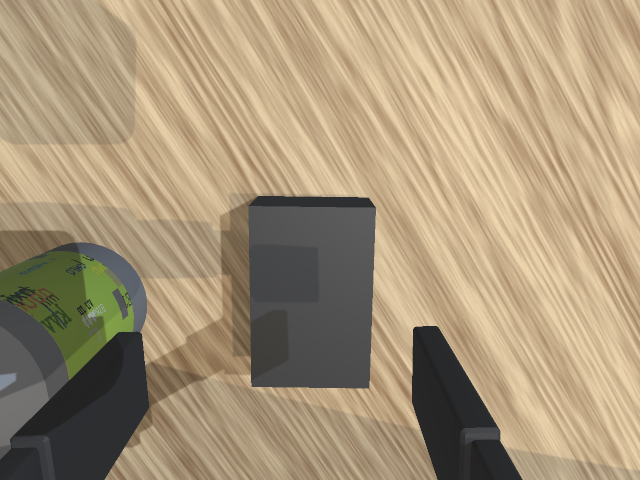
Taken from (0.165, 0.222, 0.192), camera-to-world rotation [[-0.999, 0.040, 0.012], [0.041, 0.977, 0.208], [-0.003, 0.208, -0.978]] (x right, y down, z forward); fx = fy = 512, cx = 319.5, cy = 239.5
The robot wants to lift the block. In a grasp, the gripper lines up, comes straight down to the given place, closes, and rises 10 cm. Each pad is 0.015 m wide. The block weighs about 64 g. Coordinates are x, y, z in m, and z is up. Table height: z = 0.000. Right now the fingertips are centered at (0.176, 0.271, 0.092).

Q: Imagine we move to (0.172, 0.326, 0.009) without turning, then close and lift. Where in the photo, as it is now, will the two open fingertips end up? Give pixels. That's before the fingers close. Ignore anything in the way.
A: (242, 403) and (385, 400)

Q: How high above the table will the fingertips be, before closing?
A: 0.009 m

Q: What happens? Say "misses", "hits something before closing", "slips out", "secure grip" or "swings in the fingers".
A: misses
